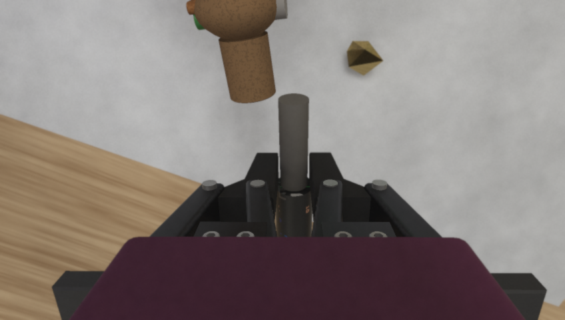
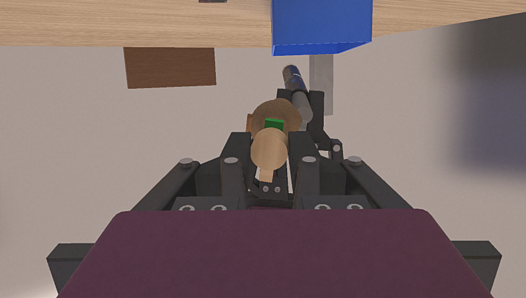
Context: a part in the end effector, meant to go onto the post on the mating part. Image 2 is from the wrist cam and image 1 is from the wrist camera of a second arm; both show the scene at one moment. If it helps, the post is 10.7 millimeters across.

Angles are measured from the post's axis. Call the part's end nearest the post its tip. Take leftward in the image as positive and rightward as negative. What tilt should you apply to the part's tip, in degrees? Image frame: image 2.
5.4°

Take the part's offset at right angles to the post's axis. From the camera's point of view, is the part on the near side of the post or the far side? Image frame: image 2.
The near side.

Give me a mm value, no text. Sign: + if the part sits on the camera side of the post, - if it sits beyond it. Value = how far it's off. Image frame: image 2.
5.7

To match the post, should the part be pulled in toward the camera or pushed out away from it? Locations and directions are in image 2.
Pushed out

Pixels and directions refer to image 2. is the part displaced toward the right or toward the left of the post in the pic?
toward the left

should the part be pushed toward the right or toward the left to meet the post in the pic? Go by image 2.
toward the right

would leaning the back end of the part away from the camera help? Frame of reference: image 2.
yes
